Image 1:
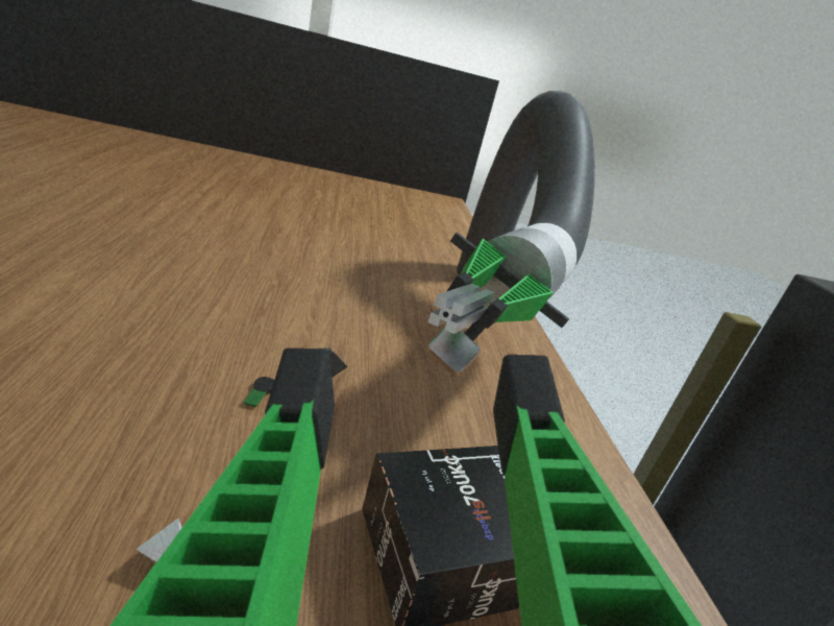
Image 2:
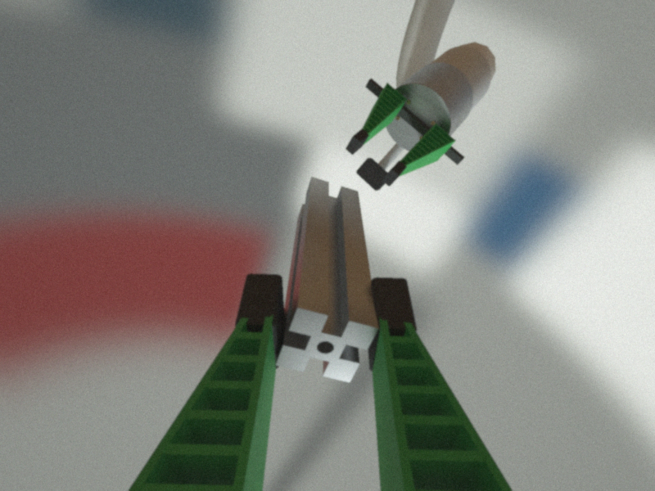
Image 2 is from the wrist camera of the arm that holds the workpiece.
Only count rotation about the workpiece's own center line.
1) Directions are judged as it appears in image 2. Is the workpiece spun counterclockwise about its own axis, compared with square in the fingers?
no
